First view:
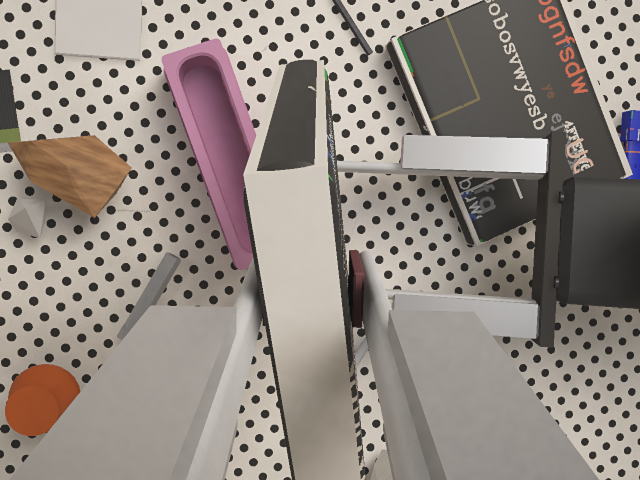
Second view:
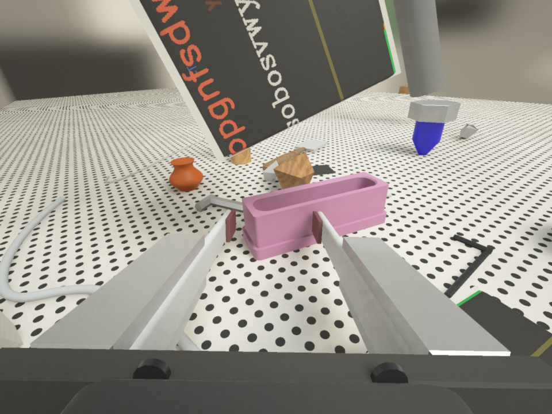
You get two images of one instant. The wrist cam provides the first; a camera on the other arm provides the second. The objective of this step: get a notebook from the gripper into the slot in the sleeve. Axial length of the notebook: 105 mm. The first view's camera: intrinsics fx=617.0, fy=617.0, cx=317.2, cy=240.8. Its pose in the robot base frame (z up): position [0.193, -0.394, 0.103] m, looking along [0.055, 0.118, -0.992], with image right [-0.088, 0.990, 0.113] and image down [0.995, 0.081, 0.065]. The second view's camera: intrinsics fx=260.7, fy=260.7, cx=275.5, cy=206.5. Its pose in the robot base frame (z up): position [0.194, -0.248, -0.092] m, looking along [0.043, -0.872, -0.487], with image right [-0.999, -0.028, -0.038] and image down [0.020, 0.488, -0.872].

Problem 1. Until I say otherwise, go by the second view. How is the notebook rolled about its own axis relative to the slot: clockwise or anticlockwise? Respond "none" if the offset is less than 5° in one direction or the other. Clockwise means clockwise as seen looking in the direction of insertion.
clockwise
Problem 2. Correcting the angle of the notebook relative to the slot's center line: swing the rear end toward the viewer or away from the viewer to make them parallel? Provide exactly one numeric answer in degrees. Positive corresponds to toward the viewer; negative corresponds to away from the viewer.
2
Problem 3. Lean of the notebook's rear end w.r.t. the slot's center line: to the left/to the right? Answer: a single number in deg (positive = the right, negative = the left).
-23
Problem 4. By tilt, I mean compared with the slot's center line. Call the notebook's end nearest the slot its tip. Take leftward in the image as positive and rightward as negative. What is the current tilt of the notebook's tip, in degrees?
-23°
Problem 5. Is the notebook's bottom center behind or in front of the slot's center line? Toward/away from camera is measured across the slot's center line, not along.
in front
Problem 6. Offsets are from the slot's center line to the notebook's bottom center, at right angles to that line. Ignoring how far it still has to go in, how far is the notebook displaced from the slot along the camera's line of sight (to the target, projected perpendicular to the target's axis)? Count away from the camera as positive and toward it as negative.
-33.9 mm
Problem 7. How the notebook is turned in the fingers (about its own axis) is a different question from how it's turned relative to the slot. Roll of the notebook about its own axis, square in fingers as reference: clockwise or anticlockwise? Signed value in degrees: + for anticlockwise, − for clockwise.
7
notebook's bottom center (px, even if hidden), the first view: [316, 185]
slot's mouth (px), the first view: [228, 155]
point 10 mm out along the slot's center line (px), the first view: [228, 154]
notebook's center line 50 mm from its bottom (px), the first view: [315, 247]
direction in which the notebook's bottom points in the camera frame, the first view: [0.00, -0.43, 0.90]
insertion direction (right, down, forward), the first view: [-0.11, -0.06, 0.99]
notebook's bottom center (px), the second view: [306, 117]
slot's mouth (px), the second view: [317, 191]
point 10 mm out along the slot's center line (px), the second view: [318, 176]
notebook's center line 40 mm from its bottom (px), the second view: [268, 19]
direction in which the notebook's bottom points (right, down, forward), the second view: [0.42, 0.83, 0.37]
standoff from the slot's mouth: 52.8 mm
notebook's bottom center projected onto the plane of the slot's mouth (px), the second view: [304, 217]
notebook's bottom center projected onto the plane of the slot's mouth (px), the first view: [302, 188]
